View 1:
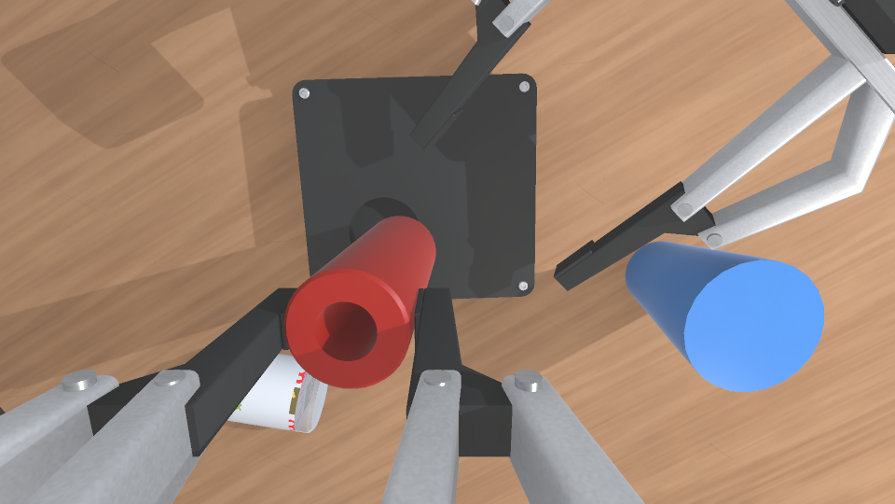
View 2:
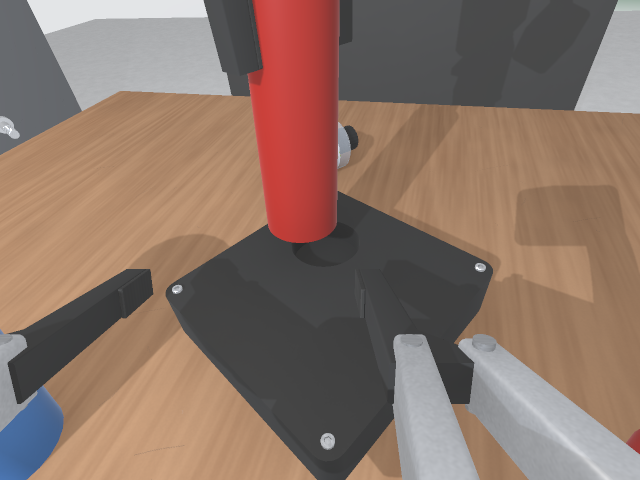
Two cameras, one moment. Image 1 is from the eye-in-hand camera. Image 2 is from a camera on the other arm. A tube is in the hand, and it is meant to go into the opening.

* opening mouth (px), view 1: [384, 233]
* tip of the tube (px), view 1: [400, 251]
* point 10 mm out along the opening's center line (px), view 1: [382, 237]
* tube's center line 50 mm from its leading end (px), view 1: [377, 284]
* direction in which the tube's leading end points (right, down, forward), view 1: [0.04, -0.22, 0.98]
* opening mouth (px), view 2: [325, 242]
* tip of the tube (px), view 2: [302, 221]
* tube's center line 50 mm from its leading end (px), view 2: [295, 108]
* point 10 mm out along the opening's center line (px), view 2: [324, 225]
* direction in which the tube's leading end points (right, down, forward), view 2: [0.02, 0.78, 0.63]
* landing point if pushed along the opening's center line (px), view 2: [305, 245]
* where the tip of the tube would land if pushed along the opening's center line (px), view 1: [403, 244]
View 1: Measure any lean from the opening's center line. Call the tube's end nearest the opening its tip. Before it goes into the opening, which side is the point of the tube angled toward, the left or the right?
It's angled toward the right.
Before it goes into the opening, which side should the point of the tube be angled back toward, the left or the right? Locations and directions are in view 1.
It should be angled back toward the left.
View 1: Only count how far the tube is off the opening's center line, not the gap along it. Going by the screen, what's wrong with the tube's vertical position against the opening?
It's low
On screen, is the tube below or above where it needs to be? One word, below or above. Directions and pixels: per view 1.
below
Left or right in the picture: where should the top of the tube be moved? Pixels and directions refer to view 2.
Left
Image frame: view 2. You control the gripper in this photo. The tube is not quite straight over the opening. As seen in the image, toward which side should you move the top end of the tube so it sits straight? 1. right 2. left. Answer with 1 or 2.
2
